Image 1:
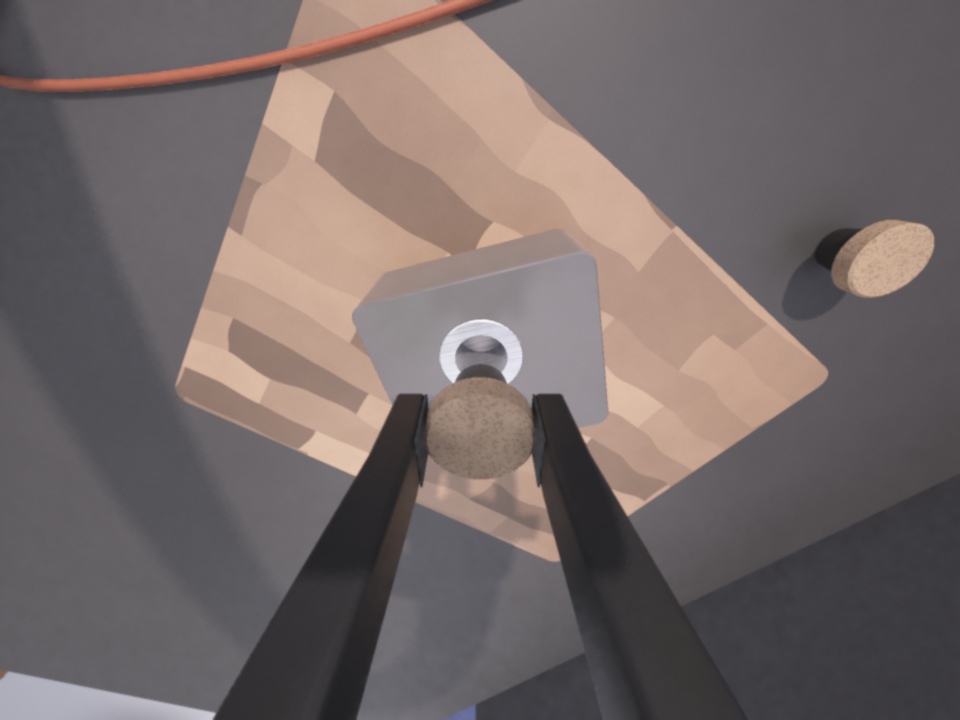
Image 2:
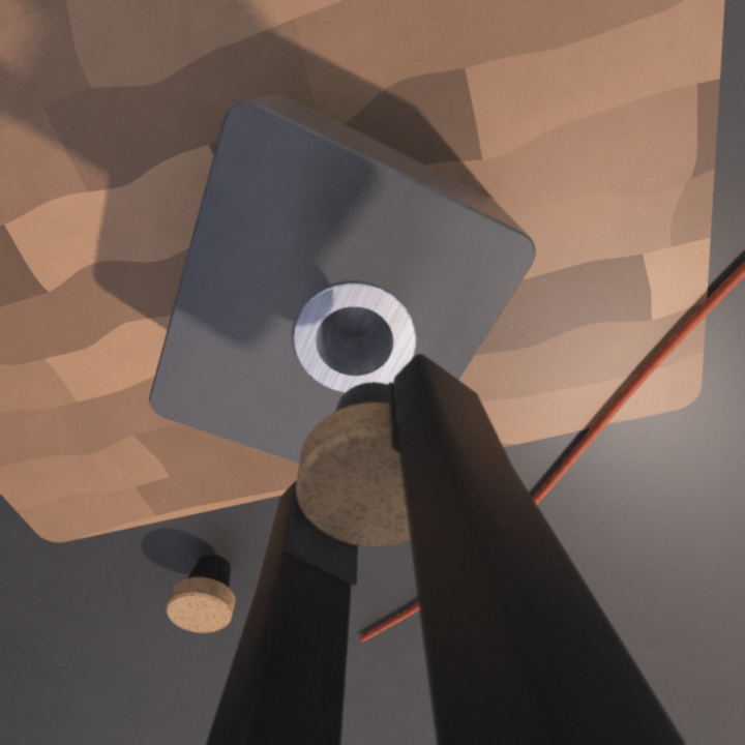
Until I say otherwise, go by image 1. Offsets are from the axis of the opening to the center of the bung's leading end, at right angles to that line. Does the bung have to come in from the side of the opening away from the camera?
No

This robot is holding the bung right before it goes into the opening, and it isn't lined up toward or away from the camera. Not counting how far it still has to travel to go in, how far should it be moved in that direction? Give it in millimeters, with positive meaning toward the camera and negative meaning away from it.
-6.1 mm

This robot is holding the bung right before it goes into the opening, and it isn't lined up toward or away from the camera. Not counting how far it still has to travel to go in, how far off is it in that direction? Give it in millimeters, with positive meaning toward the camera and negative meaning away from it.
+6.1 mm
